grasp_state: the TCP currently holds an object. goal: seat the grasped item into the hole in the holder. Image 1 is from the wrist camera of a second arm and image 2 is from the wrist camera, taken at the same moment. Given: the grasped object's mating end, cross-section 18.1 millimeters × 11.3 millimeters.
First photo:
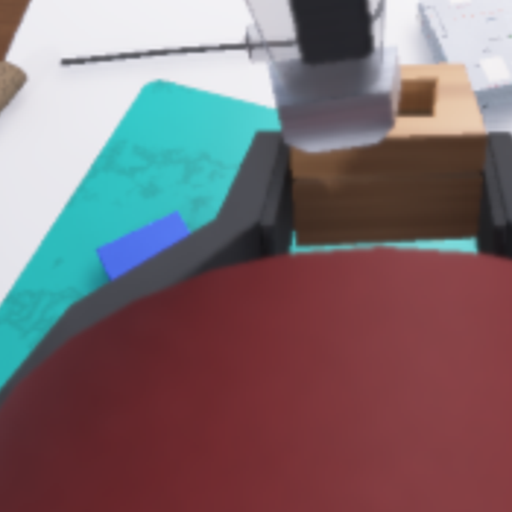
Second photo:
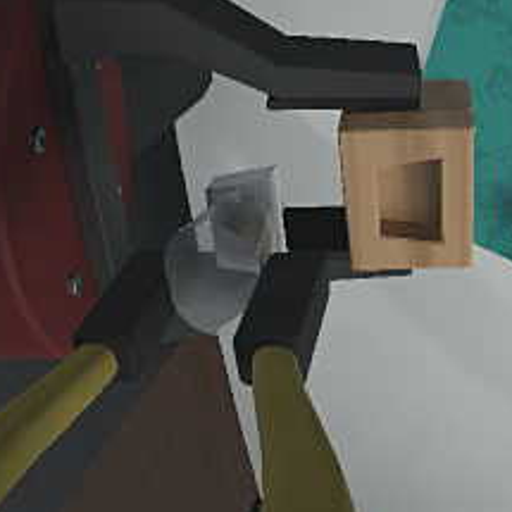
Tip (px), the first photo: [343, 132]
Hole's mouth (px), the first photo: [385, 97]
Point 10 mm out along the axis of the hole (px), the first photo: [387, 47]
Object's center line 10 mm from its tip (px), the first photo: [332, 72]
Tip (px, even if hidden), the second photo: [256, 204]
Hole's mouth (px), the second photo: [408, 204]
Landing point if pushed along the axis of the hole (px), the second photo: [266, 174]
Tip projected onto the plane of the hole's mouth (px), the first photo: [343, 194]

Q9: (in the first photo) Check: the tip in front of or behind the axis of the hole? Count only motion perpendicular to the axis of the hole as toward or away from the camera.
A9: In front

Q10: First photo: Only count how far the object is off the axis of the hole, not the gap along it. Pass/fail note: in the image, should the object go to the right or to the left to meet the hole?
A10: To the right

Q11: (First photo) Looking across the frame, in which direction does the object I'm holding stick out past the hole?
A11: To the left.

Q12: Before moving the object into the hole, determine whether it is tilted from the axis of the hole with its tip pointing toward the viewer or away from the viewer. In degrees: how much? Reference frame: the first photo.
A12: Away, 3°
